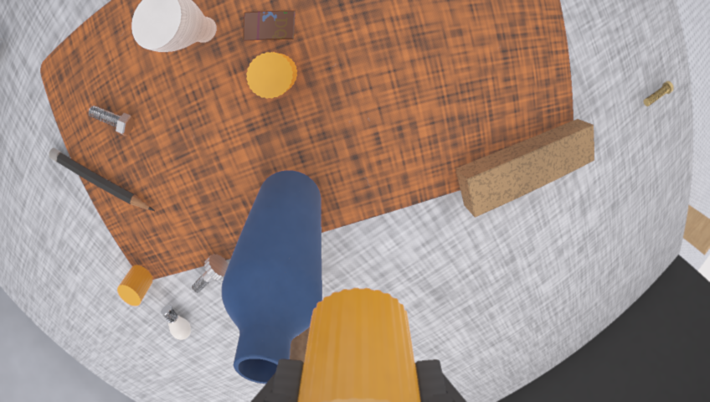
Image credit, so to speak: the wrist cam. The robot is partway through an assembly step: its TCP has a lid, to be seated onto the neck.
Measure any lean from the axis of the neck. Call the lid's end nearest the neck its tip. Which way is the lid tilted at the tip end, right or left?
Right

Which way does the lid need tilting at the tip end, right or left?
Left

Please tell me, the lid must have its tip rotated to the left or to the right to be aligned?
To the left.

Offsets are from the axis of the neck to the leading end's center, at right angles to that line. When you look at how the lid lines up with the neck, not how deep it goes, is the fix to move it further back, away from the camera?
Yes

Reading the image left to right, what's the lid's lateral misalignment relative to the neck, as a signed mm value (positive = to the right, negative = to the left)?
+26.3 mm

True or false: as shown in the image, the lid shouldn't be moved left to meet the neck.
False
